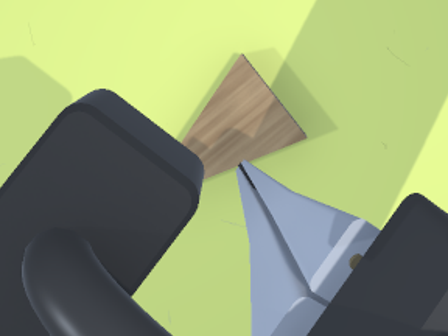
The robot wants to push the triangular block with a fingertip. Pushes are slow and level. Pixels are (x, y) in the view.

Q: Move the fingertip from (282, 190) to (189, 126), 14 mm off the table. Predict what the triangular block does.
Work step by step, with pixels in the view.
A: In the view, it goes mostly left.
The center of mass is at (230, 130).
The push's line passes below the center of mass.
Pushing left, below the center of mass, turns it clockwise.
Answer: It slides, and turns clockwise by about 35° (seen from above).
